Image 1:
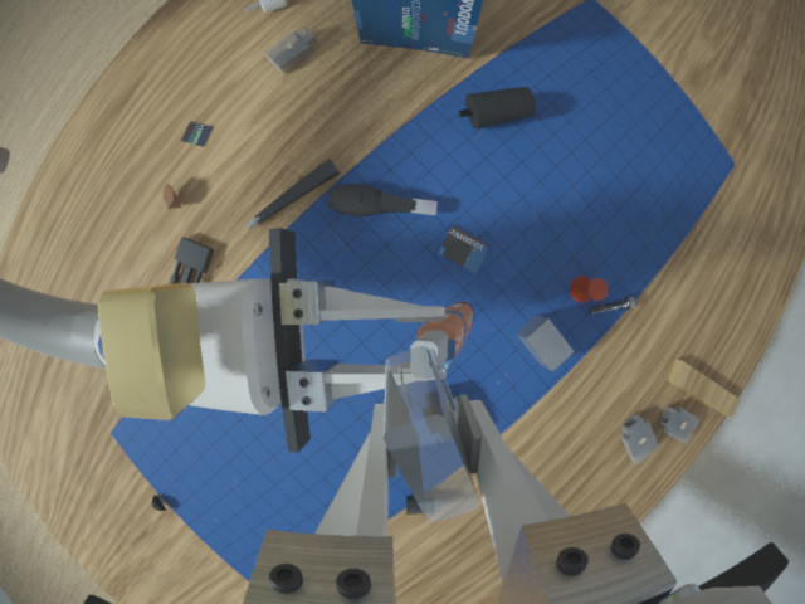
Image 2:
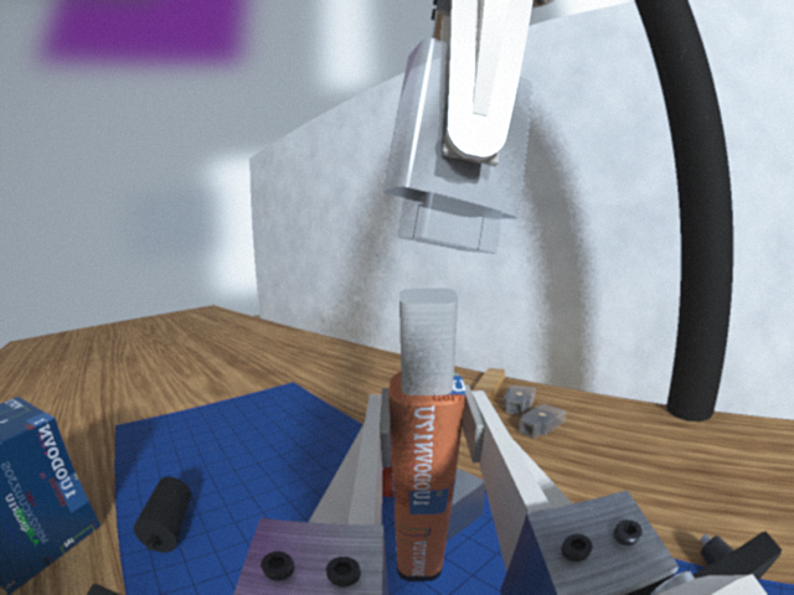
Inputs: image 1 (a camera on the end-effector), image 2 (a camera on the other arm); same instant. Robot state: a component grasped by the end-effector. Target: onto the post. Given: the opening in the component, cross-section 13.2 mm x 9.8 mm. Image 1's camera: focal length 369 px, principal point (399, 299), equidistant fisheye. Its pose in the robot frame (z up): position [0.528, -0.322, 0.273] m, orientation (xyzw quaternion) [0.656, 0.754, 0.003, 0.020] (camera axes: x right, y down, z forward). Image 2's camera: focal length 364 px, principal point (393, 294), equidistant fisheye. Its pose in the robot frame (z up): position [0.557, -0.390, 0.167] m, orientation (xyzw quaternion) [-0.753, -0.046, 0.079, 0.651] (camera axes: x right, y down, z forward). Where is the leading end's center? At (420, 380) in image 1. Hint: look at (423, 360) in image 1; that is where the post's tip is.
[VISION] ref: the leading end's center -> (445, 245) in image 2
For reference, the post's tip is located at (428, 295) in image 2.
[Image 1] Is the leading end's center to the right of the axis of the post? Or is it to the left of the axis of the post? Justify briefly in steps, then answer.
Leading end at (420, 380), post at (423, 360)
Gap along the axis ≈ 10.7 mm
Pushed straight on, it lands at (427, 371)
Its miss has a component of 4.1 px right
Scale that way ≈ 3.04 px/mm
Offset = 4.1 / 3.04 = 1.3 mm
Answer: Right

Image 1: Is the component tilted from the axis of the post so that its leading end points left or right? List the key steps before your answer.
Leading end at (420, 380)
30 mm back along its center line: (430, 440)
If it were straight, that would be at (392, 417)
The difference has a component of 36.3 px right
At about 4.4 px/mm, that's 36.3 / 4.4 = 8.2 mm
Its tail end leans asin(8.2 / 30) = 16° that way, so its leading end points left
Answer: Left

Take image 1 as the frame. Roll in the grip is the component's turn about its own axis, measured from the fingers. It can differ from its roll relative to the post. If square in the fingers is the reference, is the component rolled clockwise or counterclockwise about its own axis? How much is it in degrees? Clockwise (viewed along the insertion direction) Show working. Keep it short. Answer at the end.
Across its leading end, its midline runs from (398, 388) to (443, 372)
Square in the fingers, that would run from (397, 380) to (444, 379)
So it's rolled about 20° counterclockwise
Answer: Counterclockwise, 20°

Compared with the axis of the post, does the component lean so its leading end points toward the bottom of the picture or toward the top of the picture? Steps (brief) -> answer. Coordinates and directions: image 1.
Leading end at (420, 380)
30 mm back along its center line: (430, 440)
If it were straight, that would be at (392, 417)
The difference has a component of 22.3 px toward the bottom of the picture
At about 4.02 px/mm, that's 22.3 / 4.02 = 5.5 mm
Its tail end leans asin(5.5 / 30) = 11° that way, so its leading end points toward the top of the picture
Answer: Up

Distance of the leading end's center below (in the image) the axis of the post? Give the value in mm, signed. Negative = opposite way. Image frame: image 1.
3.6

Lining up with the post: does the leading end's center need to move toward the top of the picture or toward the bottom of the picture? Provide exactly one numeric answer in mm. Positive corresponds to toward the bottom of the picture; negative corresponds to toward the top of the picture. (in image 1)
-3.6

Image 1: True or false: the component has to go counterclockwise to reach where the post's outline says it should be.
False.

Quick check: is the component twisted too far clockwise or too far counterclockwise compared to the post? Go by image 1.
counterclockwise
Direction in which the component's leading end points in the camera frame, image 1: [-0.02, -0.25, 0.97]
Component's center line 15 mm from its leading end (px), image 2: (456, 176)
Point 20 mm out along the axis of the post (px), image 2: (428, 202)
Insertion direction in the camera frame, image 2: [0.03, 0.93, 0.37]
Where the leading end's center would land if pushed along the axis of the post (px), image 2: (444, 293)

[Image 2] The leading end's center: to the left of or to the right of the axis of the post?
Right

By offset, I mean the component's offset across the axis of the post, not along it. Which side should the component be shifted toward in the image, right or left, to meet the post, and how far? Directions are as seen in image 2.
Left, 3.5 mm
